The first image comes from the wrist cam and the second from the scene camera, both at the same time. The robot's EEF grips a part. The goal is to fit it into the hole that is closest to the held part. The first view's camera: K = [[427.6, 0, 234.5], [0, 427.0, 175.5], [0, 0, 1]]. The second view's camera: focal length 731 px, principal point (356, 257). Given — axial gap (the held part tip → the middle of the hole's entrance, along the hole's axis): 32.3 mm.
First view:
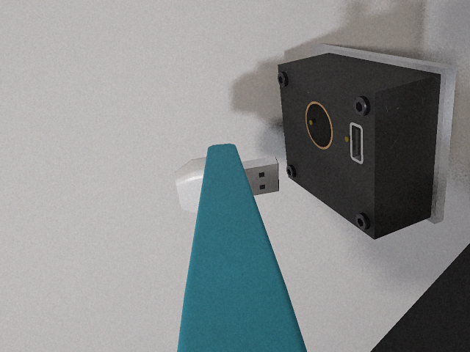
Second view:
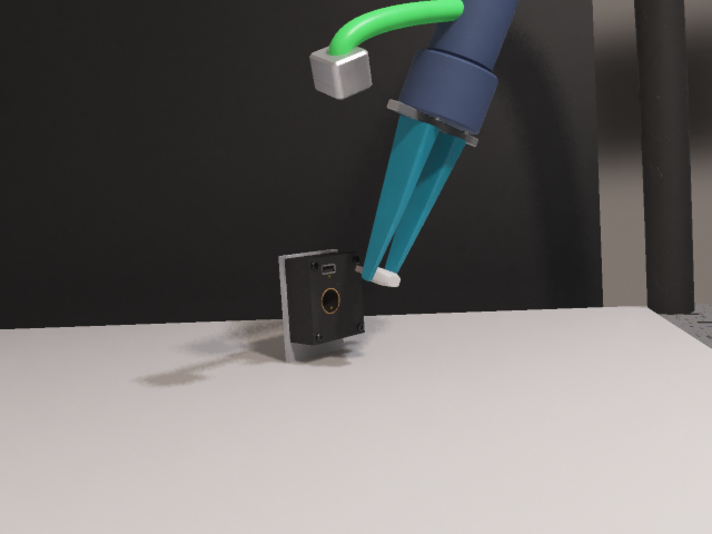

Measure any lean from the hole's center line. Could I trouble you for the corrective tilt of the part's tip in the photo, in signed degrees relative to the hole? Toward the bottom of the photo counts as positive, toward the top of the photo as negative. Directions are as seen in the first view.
-7.6°
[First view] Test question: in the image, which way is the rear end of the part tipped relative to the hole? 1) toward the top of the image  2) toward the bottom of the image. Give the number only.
1
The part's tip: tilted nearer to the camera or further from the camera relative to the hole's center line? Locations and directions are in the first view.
Nearer
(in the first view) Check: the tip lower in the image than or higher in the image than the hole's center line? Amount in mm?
Lower, 1.8 mm
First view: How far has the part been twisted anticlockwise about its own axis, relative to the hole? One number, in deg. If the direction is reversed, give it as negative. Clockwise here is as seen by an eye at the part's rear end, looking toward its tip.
-14.0
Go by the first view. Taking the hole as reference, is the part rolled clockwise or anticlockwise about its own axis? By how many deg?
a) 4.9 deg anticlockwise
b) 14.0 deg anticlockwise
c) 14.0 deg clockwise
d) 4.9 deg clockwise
c
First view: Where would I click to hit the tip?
(277, 173)
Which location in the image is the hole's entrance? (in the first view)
(356, 143)
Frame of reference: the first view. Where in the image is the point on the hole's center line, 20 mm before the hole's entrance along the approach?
(307, 158)
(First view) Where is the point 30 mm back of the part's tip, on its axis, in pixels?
(187, 189)
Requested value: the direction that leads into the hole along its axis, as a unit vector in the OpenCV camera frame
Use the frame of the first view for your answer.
[0.91, -0.28, 0.29]
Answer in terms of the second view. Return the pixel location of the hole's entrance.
(328, 269)
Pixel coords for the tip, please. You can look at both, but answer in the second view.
(360, 268)
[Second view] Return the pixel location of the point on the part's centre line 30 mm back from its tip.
(391, 280)
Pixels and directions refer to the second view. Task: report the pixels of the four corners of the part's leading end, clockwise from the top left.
(356, 264), (366, 266), (365, 272), (354, 270)
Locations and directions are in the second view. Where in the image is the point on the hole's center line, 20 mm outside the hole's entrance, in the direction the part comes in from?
(347, 269)
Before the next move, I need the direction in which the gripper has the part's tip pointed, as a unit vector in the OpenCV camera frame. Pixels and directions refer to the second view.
[-0.71, -0.26, 0.66]
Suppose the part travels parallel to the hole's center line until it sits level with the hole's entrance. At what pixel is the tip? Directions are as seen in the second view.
(330, 268)
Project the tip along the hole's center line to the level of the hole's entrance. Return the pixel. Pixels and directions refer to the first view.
(357, 148)
